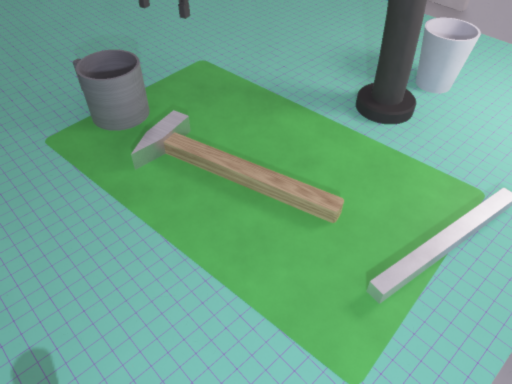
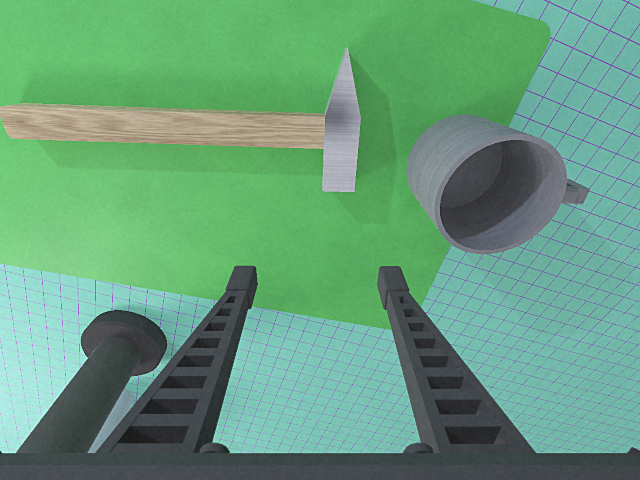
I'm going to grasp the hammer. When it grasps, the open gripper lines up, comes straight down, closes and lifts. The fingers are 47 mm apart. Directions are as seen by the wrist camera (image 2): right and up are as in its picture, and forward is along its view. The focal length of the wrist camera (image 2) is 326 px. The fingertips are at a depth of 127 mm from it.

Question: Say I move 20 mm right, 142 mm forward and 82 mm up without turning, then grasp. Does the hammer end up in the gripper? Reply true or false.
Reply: true

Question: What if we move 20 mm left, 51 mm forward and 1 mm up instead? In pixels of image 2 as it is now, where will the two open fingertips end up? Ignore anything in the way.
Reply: (238, 263) and (324, 263)

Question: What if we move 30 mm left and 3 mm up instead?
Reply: (181, 267) and (301, 268)

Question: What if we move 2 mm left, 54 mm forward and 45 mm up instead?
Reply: (272, 183) and (357, 183)

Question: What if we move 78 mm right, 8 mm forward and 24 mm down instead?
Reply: (448, 331) and (561, 331)
